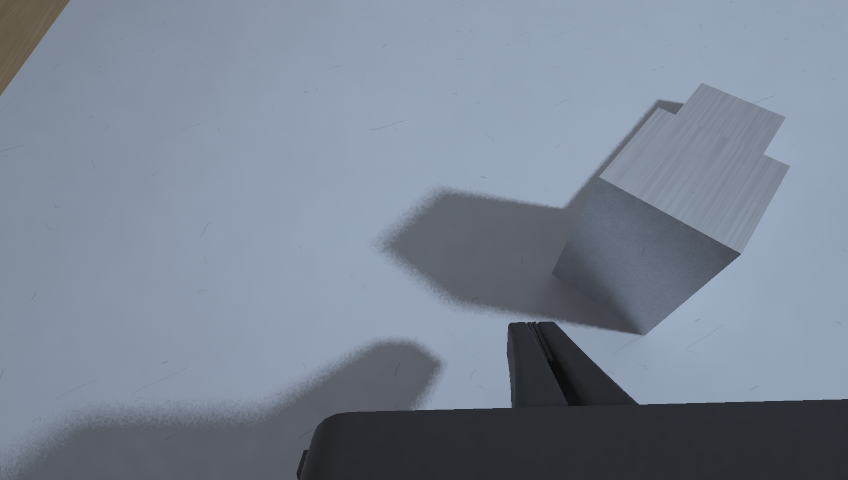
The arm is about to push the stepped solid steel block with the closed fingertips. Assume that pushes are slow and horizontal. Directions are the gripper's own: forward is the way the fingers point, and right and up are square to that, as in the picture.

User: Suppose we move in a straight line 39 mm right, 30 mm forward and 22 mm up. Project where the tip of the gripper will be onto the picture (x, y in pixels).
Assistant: [626, 231]

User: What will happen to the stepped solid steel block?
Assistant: It slides along with almost no turn.
